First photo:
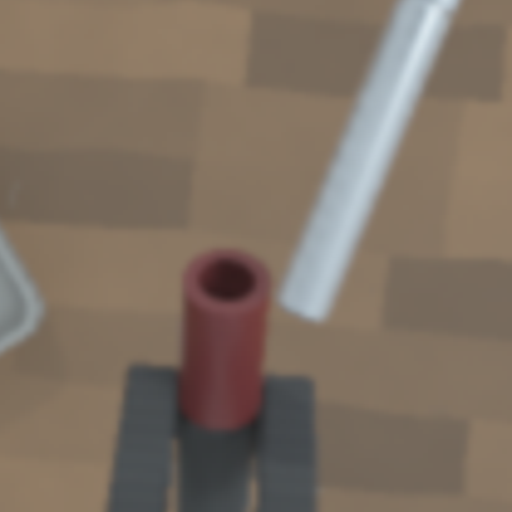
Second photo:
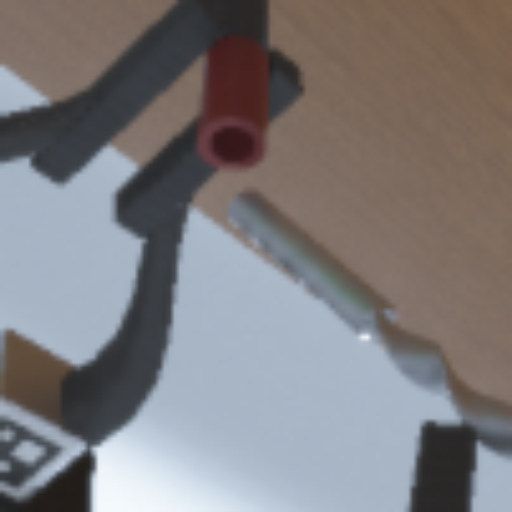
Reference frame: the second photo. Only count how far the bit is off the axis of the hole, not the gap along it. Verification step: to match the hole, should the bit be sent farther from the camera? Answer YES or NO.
NO

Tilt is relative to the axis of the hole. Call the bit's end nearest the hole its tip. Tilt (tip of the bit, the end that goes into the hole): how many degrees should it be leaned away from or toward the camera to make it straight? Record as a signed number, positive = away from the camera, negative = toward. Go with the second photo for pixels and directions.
-11.0°

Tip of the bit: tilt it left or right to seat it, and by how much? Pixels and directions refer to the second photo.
Right by 31.8°

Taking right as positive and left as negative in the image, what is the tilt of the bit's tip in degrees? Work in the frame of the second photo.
-31.8°

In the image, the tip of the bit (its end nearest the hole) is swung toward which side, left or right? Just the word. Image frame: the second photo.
left

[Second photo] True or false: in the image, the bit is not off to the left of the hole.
True

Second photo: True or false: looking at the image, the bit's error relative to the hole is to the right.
True
